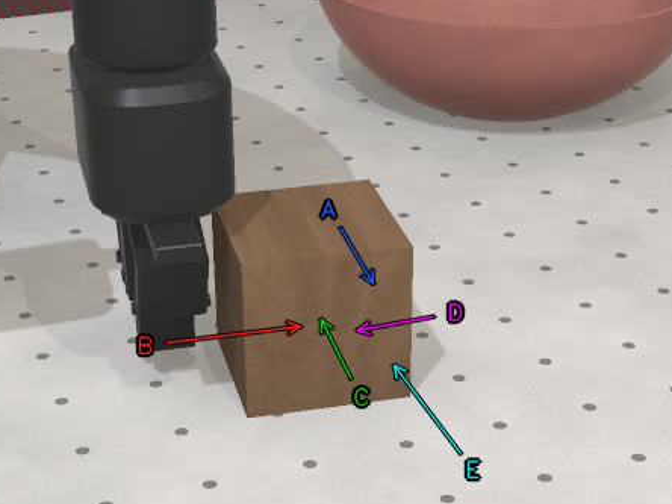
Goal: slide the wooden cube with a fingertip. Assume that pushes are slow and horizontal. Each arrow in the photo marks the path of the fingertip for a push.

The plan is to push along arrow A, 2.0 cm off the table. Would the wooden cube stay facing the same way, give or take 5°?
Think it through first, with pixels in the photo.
The push goes from [340, 227] to [373, 283].
In the photo, it goes mostly down.
The center of mass is at [309, 295]. Projected to the push's height, it's at [310, 317].
The push's line passes right of the center of mass.
Pushing down, right of the center of mass, turns it clockwise.
Answer: No.
